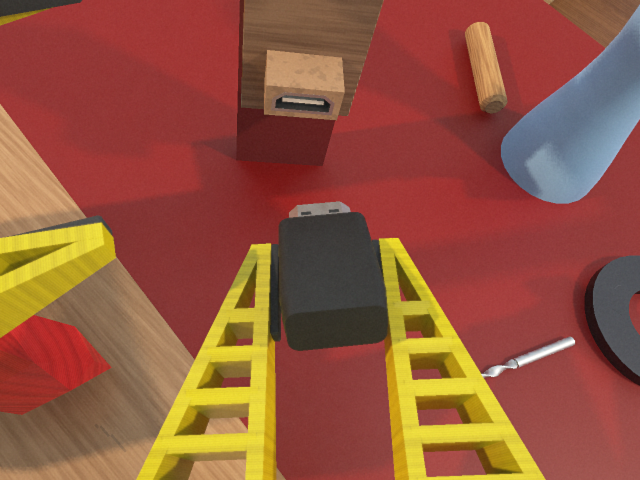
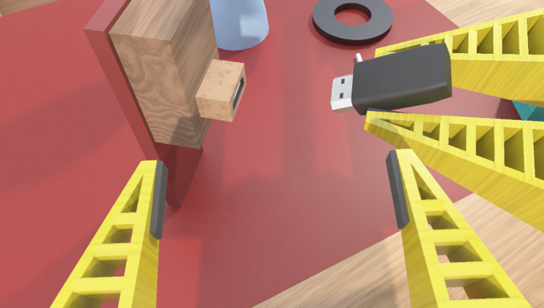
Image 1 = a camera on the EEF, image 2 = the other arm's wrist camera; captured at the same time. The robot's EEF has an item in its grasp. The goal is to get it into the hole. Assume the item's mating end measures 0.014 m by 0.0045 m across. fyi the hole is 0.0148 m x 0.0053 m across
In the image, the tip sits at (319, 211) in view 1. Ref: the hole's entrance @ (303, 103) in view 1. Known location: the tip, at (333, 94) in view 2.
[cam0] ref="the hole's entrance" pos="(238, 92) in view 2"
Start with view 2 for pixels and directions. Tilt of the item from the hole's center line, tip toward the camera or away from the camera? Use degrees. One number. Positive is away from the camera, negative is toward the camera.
23

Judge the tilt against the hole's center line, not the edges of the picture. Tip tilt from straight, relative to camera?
23° away from the camera.

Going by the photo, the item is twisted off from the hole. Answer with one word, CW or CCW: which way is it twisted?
CCW

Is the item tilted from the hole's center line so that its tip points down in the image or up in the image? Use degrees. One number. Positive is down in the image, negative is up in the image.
18

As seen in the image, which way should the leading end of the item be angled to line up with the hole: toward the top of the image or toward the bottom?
top

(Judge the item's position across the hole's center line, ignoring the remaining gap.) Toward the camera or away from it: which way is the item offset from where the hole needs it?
Toward

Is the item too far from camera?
No
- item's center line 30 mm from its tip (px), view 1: (331, 294)
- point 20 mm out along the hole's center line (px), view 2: (290, 100)
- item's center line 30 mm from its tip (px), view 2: (418, 75)
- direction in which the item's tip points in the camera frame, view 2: [-0.83, 0.12, 0.55]
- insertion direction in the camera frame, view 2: [-0.97, -0.16, 0.15]
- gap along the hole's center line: 35.7 mm
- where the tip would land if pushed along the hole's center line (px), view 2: (239, 80)
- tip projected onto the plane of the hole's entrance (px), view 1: (314, 94)

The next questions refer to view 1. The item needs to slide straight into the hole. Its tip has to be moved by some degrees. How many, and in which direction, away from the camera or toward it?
29 degrees, toward the camera.

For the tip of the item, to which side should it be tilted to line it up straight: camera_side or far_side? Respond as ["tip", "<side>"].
["tip", "camera_side"]
